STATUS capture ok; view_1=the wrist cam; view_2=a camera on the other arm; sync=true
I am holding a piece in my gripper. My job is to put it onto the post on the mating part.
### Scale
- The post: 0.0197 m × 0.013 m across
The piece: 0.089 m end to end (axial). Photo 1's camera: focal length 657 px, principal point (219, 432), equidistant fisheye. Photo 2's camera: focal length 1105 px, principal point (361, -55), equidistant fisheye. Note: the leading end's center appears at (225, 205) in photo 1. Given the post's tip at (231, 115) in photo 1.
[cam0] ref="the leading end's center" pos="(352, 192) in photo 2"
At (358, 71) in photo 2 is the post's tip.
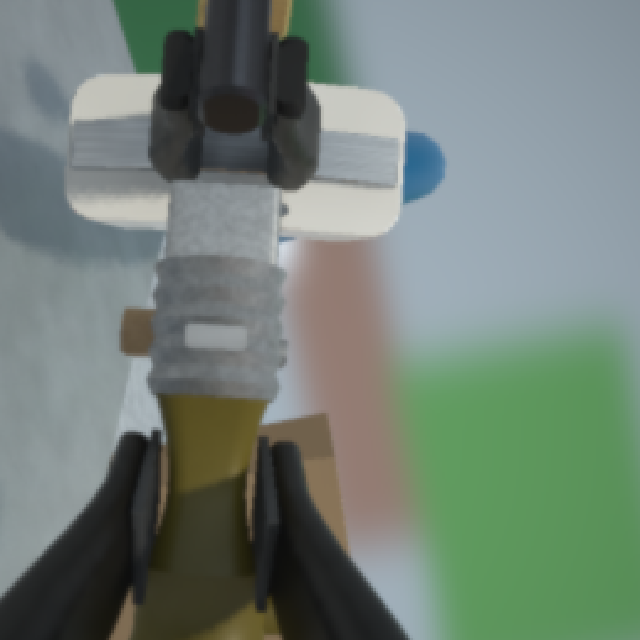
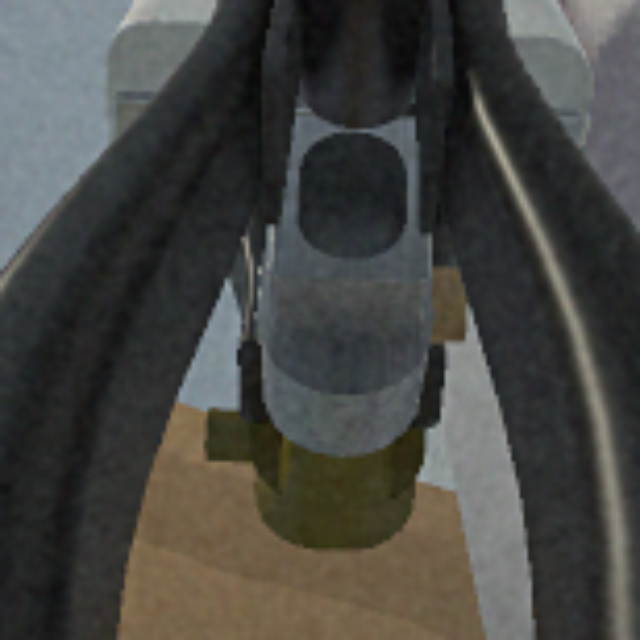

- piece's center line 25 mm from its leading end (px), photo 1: (216, 334)
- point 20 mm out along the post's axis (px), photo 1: (224, 211)
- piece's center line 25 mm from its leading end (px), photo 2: (346, 297)
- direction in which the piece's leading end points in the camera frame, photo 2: [0.04, -0.77, -0.64]
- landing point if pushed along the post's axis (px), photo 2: (357, 102)
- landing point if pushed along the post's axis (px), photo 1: (230, 126)

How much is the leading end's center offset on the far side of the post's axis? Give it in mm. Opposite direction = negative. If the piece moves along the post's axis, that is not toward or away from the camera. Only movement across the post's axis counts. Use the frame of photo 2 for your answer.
-4.8

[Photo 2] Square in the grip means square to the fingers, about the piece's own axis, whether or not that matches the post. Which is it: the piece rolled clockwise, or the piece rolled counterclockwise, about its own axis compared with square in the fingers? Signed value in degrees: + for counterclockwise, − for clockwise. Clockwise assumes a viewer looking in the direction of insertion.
0
